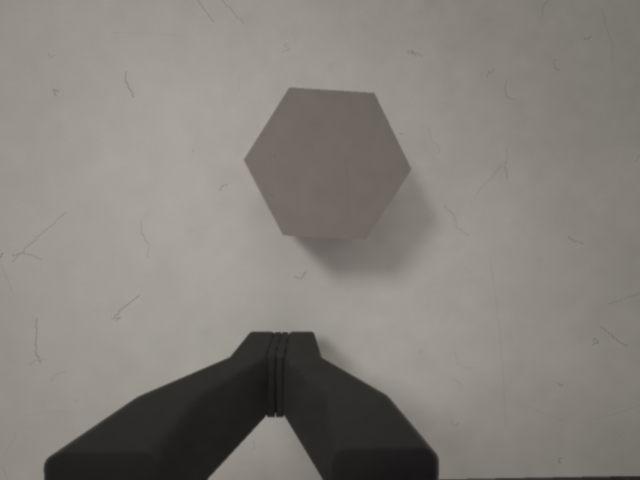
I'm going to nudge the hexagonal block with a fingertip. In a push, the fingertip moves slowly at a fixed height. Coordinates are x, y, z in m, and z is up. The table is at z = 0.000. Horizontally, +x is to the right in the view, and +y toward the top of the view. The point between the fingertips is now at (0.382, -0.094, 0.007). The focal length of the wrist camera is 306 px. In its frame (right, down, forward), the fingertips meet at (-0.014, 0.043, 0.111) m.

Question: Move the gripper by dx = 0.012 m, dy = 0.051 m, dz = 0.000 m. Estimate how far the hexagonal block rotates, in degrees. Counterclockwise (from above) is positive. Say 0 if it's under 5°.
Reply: 0
